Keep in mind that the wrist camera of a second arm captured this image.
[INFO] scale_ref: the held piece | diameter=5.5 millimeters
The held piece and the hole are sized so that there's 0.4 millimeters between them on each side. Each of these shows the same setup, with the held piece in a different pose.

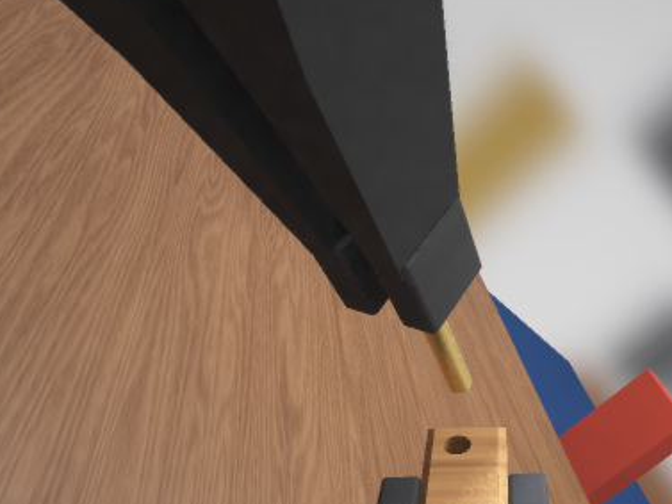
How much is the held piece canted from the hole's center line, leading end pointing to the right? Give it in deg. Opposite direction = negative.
15.1
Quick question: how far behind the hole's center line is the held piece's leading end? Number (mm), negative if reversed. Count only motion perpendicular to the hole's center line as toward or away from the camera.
10.4
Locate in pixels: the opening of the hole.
(457, 444)
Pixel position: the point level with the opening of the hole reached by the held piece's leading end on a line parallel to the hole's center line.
(463, 414)
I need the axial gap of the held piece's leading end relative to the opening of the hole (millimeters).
8.4 mm

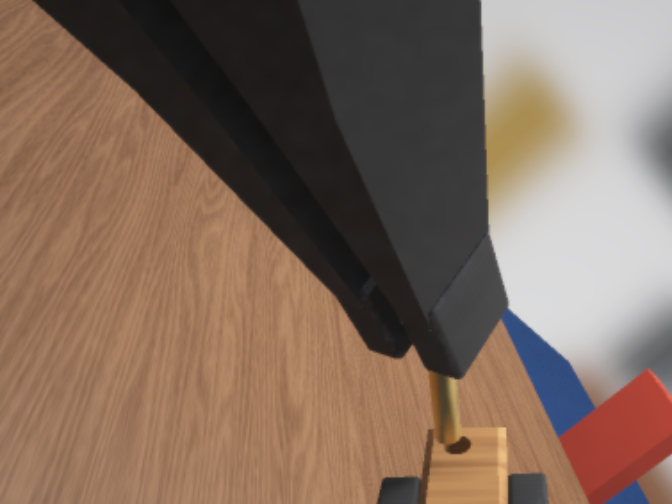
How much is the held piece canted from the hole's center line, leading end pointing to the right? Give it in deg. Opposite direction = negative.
0.0
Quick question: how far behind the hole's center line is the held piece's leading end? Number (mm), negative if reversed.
-3.5
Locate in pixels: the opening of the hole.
(457, 444)
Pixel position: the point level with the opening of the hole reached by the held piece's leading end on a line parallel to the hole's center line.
(450, 456)
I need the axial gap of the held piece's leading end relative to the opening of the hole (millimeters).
5.5 mm

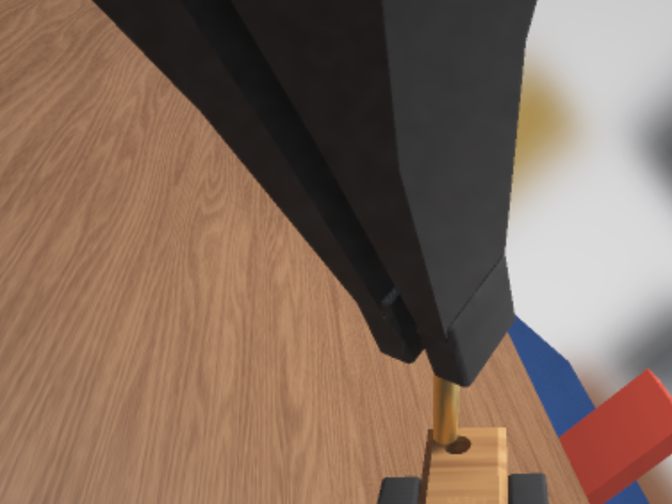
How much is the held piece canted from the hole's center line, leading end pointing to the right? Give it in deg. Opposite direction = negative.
-5.0
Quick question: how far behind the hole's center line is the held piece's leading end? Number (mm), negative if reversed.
2.2
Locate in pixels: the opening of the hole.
(457, 444)
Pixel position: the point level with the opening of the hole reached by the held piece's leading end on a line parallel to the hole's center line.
(445, 439)
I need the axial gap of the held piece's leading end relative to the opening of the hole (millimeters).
0.5 mm

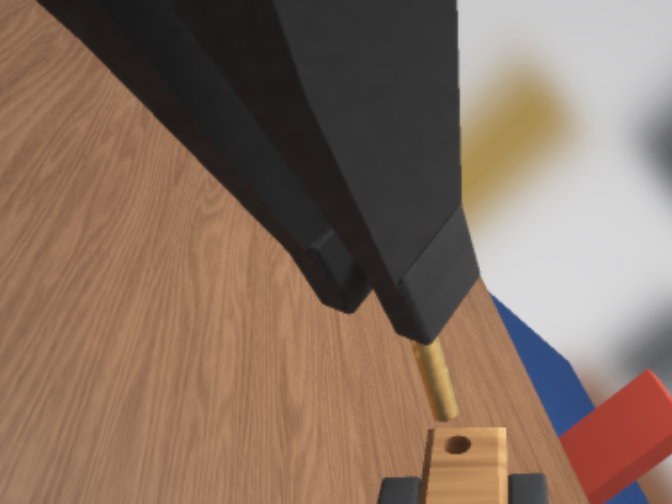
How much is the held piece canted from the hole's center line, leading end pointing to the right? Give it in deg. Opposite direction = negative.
9.9
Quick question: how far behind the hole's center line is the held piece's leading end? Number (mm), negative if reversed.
-2.4
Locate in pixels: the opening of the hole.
(457, 444)
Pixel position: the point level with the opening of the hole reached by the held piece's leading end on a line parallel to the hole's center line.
(449, 453)
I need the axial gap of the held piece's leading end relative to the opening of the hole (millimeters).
10.3 mm
